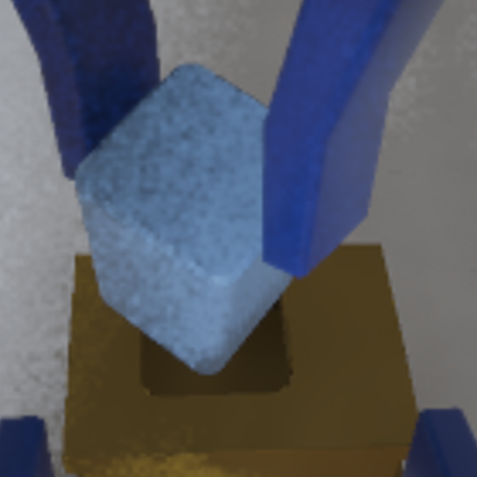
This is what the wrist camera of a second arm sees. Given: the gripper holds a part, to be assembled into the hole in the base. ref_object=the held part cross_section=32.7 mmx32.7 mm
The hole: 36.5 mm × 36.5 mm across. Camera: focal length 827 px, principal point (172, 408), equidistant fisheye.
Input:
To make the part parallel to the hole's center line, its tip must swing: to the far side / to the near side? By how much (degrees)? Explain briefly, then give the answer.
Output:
Tip at (197, 284)
50 mm back along its center line: (203, 176)
If it were straight, that would be at (190, 104)
The difference has a component of 59.4 px to the near side
At about 3.6 px/mm, that's 59.4 / 3.6 = 16.5 mm
Its back end leans asin(16.5 / 50) = 19° that way, so its tip points to the far side
So: 19 degrees to the near side
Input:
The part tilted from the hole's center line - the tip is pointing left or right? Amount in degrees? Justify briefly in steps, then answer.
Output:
Tip at (197, 284)
50 mm back along its center line: (203, 176)
If it were straight, that would be at (190, 104)
The difference has a component of 11.4 px right
At about 5.78 px/mm, that's 11.4 / 5.78 = 2.0 mm
Its back end leans asin(2.0 / 50) = 2° that way, so its tip points left
So: 2 degrees left
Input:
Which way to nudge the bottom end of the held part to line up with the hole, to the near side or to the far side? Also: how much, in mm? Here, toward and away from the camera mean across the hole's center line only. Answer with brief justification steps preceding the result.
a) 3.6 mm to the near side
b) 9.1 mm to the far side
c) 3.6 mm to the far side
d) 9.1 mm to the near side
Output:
Tip at (197, 284), hole at (214, 331)
Gap along the axis ≈ 22.4 mm
Pushed straight in, it lands at (198, 343)
Its miss has a component of 11.8 px to the near side
Scale that way ≈ 3.24 px/mm
Offset = 11.8 / 3.24 = 3.6 mm
So: c
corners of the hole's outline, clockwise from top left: (141, 279), (280, 274), (294, 390), (140, 396)
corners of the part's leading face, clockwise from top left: (185, 199), (291, 274), (209, 376), (101, 295)
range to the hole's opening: 20.5 cm
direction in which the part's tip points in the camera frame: [0.01, 0.22, 0.98]
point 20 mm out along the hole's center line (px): (214, 278)
